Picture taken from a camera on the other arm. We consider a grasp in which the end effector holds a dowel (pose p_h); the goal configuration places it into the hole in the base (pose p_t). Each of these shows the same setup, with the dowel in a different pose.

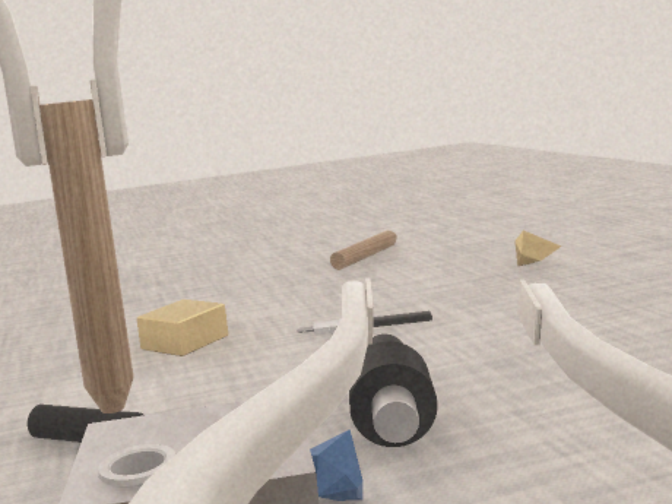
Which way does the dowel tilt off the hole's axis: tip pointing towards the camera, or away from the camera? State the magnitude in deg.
0.0°
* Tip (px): (113, 408)
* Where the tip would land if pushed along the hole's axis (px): (120, 460)

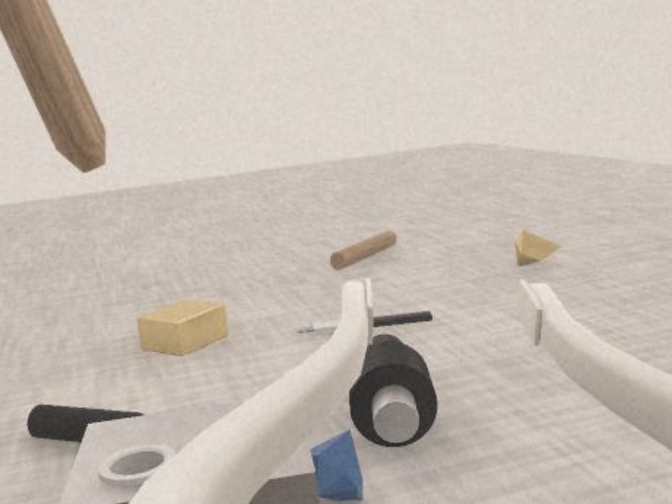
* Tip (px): (94, 168)
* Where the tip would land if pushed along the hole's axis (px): (138, 461)

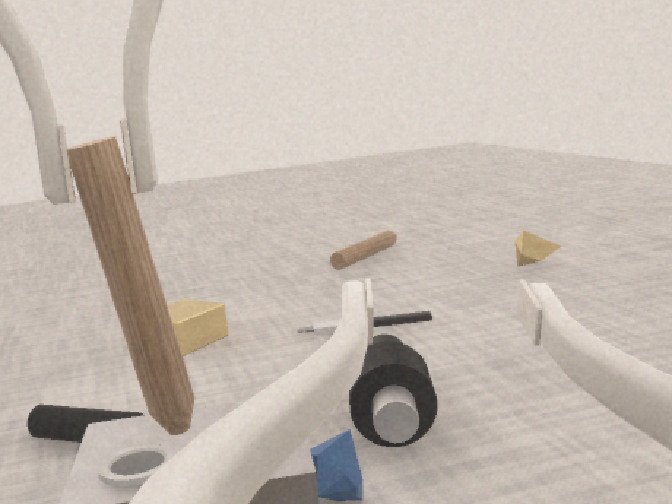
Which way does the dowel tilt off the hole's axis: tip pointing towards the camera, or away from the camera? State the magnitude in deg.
Away, 0.5°
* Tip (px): (179, 429)
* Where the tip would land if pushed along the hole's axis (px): (181, 445)
